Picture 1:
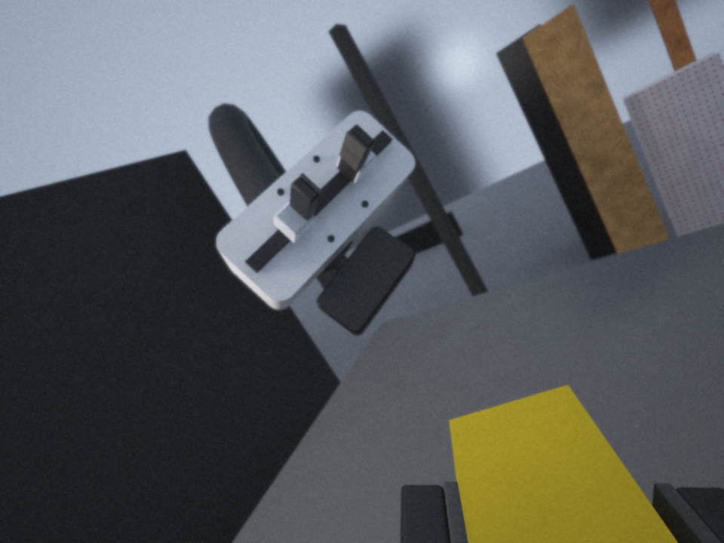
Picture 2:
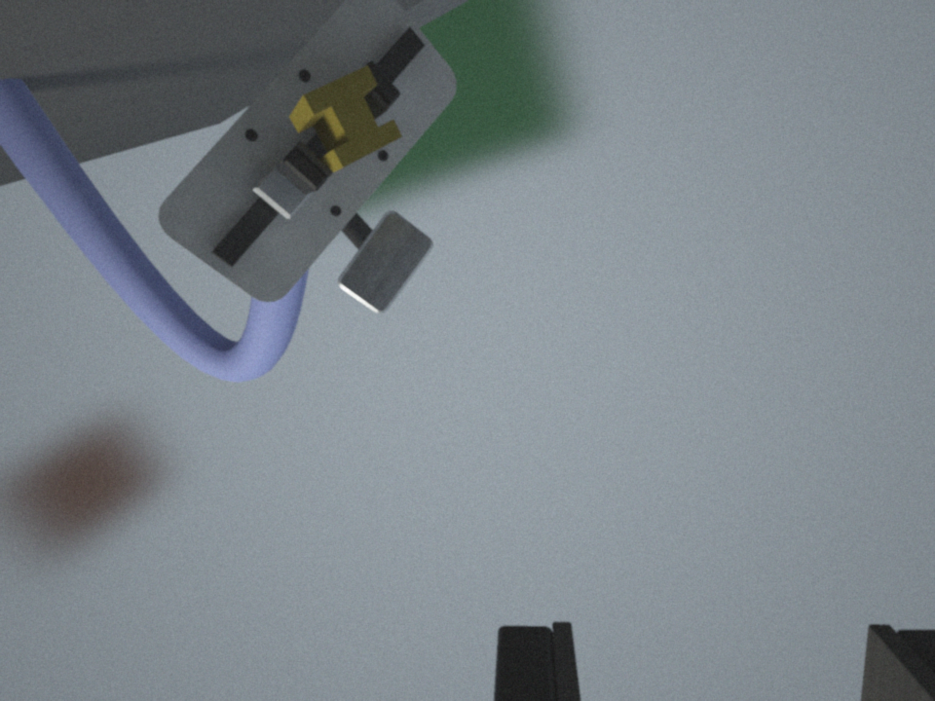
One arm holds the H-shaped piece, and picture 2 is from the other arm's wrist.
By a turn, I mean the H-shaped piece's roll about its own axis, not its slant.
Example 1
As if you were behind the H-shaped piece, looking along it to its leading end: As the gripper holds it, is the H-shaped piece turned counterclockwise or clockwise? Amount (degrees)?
counterclockwise, 19.5 degrees

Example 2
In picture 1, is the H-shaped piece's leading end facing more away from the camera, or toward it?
away
